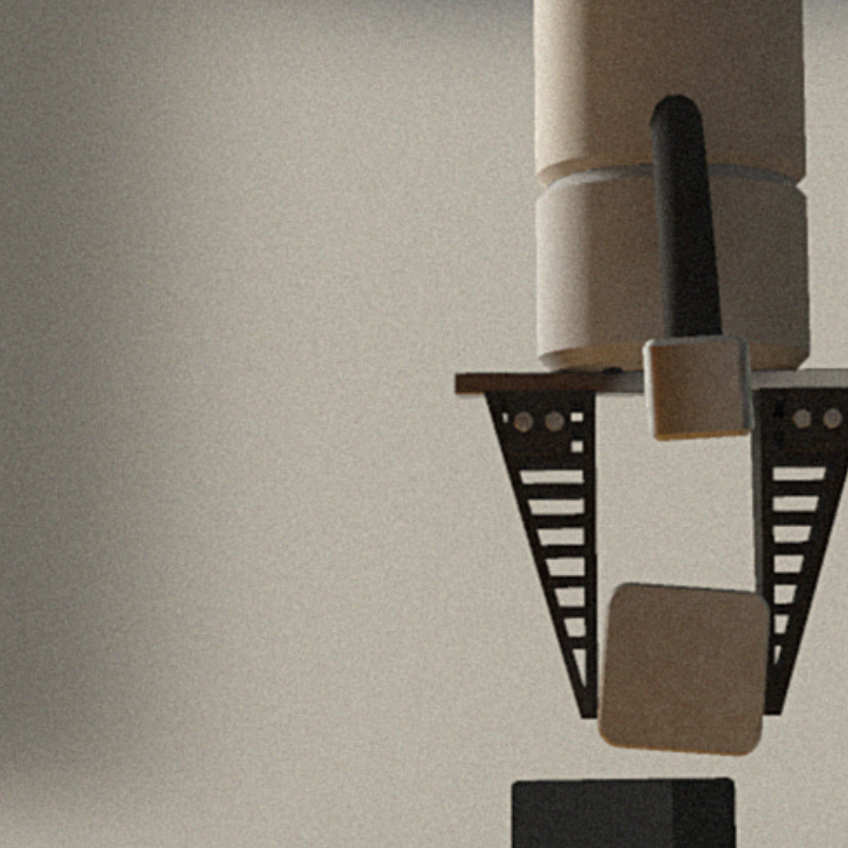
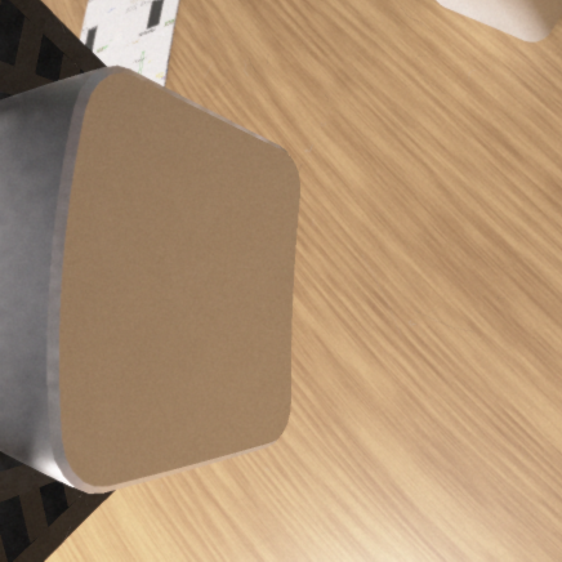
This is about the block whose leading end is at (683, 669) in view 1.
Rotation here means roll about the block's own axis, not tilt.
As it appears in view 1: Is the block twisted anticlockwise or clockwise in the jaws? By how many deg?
5 degrees clockwise

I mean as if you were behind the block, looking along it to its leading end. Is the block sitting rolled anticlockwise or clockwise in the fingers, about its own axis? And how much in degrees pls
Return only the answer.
5 degrees anticlockwise
